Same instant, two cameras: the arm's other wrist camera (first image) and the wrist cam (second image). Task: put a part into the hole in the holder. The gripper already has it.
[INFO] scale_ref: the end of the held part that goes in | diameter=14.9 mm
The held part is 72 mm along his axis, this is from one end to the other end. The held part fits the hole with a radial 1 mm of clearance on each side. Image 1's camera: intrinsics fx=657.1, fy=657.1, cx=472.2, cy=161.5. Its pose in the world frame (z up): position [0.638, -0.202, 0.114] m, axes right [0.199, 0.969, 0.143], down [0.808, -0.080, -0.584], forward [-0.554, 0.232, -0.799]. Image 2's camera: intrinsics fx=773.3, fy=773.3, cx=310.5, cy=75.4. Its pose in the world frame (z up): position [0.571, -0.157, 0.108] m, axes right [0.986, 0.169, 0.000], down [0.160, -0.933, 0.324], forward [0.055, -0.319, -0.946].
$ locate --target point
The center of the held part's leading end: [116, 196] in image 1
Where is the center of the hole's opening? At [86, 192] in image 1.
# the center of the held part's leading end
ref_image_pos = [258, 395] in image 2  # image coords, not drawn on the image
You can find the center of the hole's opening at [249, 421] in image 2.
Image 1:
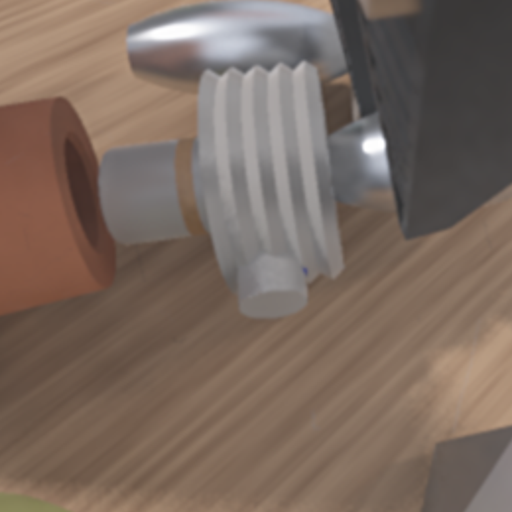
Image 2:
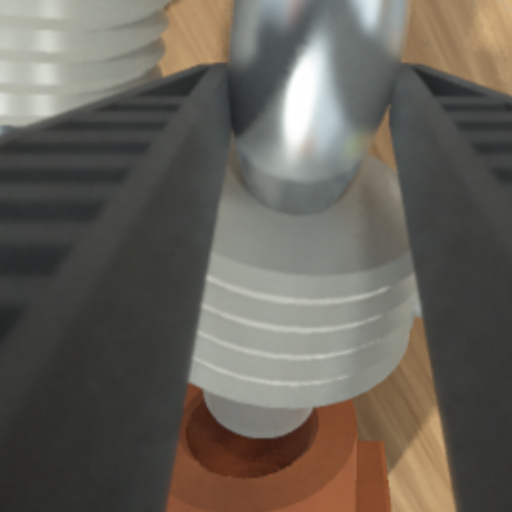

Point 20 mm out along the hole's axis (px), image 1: [226, 163]
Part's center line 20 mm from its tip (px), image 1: [254, 178]
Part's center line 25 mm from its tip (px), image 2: [284, 238]
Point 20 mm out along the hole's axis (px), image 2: [245, 295]
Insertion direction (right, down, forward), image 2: [0.00, 0.95, 0.32]
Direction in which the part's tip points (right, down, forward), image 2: [-0.15, 0.92, 0.37]
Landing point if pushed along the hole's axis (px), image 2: [259, 418]
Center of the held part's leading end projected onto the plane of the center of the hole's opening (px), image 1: [88, 202]
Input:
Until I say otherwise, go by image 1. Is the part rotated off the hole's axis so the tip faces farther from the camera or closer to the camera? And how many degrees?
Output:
8° farther
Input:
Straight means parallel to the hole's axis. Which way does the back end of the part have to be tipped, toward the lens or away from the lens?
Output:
Away from the lens
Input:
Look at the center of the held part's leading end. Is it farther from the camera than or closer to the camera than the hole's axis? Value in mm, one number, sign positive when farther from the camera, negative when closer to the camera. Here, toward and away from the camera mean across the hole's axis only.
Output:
0
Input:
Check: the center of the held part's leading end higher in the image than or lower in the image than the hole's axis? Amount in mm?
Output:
1 mm lower
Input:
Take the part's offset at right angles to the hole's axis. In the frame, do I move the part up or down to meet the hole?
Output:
up
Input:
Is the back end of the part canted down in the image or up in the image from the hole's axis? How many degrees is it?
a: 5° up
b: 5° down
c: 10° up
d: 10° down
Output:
b
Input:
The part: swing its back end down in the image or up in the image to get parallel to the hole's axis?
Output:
Up
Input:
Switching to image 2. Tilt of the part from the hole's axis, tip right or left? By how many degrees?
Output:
8° left
